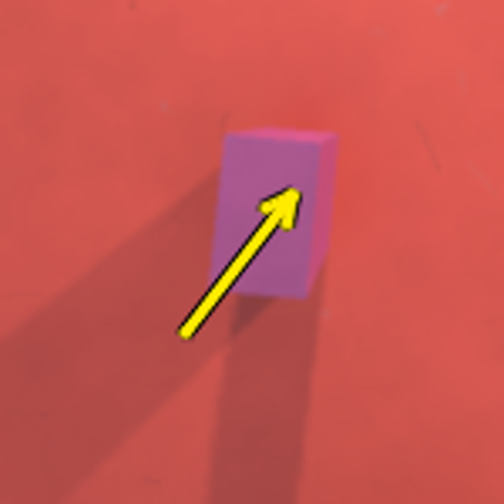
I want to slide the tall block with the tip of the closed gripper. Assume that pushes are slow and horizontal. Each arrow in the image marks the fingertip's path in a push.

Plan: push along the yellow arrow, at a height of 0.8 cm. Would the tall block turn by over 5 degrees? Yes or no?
No

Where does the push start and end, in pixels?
From [185, 333] to [292, 195]
